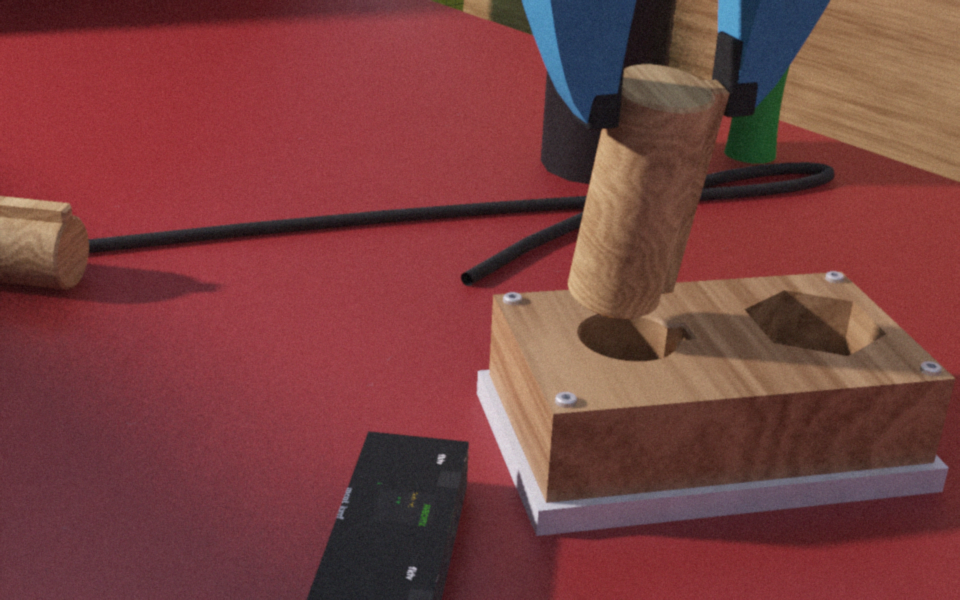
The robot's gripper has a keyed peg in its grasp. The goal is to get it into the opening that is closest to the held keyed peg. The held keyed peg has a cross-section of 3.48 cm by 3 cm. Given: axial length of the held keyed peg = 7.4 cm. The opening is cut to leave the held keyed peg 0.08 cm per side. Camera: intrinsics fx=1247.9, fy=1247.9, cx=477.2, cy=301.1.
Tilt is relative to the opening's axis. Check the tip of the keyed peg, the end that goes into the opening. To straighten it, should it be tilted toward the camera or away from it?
Toward the camera
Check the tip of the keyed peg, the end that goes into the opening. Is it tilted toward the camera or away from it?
Away from it
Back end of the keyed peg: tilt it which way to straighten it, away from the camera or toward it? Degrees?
Away from the camera, 7°
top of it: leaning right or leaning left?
right
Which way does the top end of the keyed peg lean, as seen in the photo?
Right
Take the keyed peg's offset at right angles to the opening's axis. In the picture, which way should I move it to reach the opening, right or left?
right
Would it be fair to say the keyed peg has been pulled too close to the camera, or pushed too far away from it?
pushed
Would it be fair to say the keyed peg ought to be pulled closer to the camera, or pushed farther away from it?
pulled
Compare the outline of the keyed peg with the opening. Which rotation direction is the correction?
Clockwise
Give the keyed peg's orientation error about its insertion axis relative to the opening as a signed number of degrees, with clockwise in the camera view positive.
-8°
